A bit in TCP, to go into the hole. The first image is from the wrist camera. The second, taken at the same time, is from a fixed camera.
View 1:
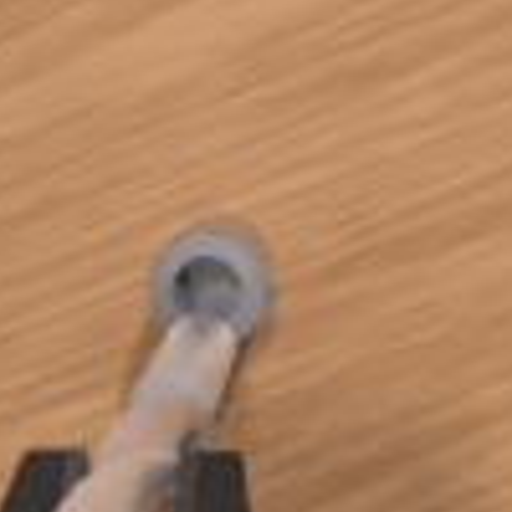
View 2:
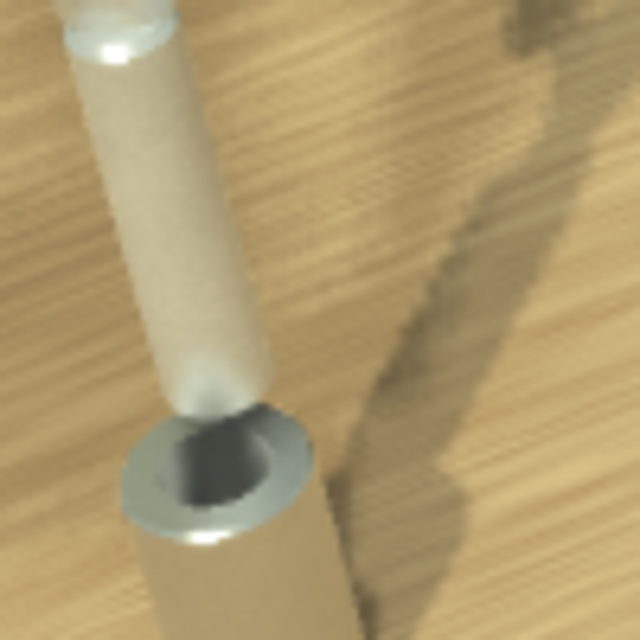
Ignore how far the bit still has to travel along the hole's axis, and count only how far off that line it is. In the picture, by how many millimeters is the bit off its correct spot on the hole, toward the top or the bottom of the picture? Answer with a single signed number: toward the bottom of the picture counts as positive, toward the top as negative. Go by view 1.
+7.5 mm
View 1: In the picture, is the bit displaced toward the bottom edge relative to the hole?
Yes
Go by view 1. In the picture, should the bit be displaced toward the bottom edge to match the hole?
No
